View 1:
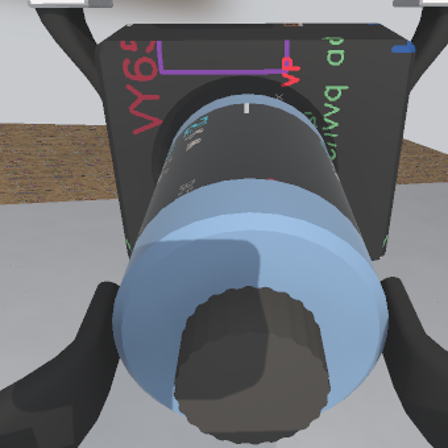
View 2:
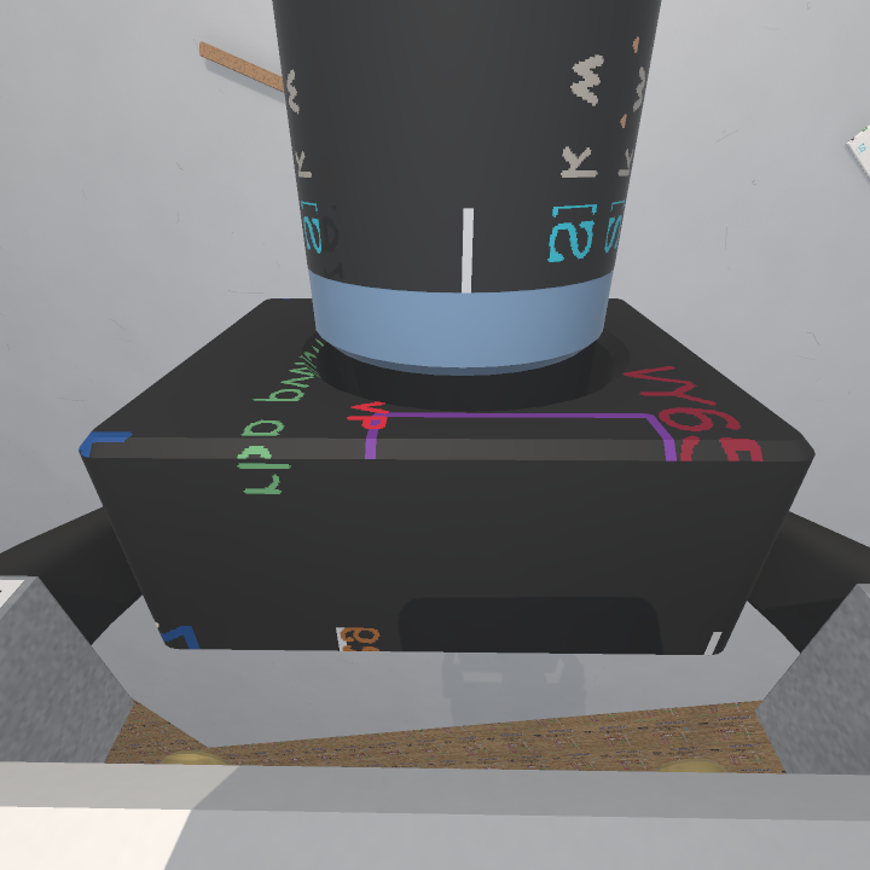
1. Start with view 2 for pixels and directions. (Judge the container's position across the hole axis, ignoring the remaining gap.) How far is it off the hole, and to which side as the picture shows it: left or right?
1.1 mm to the left
